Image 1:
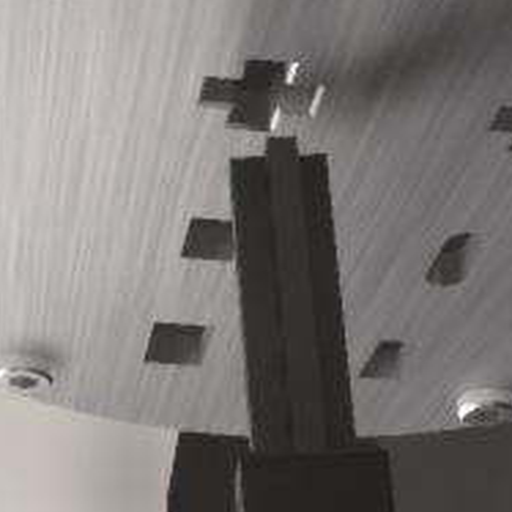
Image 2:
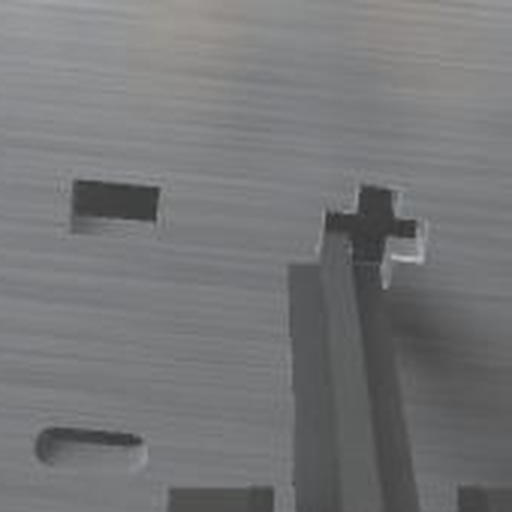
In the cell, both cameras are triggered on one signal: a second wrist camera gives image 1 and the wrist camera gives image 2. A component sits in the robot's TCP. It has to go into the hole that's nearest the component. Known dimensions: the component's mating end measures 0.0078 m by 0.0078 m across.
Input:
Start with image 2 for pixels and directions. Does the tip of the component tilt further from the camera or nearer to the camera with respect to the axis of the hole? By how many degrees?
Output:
Nearer, 4°
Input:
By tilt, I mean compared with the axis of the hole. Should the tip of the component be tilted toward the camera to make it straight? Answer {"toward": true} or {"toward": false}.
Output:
{"toward": false}
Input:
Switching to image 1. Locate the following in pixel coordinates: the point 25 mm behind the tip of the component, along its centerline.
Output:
[302, 448]
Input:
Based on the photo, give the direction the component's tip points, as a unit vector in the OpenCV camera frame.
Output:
[-0.05, -0.94, 0.32]
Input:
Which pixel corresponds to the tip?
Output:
[276, 163]
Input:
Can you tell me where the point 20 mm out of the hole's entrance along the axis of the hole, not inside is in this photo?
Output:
[259, 322]
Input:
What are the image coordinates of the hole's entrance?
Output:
[259, 97]
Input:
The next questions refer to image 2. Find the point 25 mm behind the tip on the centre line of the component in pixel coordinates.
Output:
[356, 507]
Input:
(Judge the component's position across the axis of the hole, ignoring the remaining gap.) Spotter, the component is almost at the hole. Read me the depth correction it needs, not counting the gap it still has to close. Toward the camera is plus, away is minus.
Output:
+1.1 mm
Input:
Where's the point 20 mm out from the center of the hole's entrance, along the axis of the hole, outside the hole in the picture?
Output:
[400, 374]
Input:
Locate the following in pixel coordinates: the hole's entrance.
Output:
[373, 236]
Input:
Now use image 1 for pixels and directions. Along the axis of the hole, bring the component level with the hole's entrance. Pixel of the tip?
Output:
[276, 124]
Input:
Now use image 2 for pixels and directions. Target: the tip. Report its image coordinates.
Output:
[333, 276]
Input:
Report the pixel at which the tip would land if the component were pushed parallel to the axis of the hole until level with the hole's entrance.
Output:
[330, 254]
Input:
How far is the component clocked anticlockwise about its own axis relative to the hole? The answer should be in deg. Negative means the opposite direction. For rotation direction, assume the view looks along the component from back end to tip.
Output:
6
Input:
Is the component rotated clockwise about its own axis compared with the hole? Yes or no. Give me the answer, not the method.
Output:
No
